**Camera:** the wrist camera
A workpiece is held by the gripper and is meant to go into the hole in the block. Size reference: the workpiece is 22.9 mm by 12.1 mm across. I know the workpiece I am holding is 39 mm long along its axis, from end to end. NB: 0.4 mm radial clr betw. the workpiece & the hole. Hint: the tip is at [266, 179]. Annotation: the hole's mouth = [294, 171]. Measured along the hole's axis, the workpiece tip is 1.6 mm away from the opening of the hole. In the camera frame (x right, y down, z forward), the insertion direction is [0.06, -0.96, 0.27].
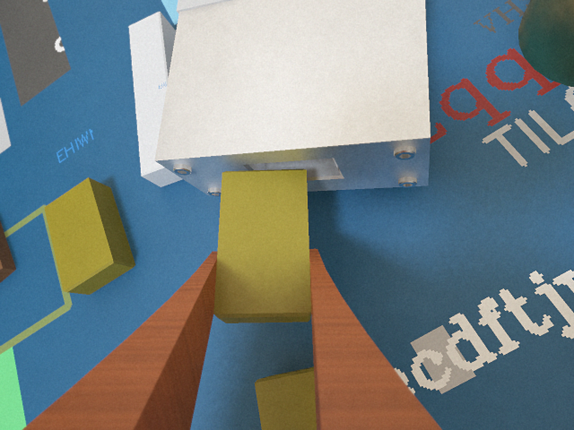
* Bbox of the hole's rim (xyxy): [246, 159, 340, 182]
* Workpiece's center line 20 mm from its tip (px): [265, 245]
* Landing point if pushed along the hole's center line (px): [266, 173]

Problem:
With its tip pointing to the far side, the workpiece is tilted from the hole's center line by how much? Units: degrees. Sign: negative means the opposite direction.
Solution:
7

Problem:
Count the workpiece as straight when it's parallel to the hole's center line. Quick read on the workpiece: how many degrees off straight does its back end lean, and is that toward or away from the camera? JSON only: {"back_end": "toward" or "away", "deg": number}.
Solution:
{"back_end": "toward", "deg": 7}

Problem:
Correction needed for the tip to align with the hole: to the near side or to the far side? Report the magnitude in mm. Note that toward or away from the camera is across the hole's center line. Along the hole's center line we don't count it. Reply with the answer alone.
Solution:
3.1 mm to the near side

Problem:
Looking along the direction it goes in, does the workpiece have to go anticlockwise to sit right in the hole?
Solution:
Yes

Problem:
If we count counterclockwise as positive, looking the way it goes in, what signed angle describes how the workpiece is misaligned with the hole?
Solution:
-16°

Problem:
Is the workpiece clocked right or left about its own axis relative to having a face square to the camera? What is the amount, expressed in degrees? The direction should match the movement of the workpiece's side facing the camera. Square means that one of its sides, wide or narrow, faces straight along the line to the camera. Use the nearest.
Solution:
6 degrees left
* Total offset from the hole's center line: 8.4 mm
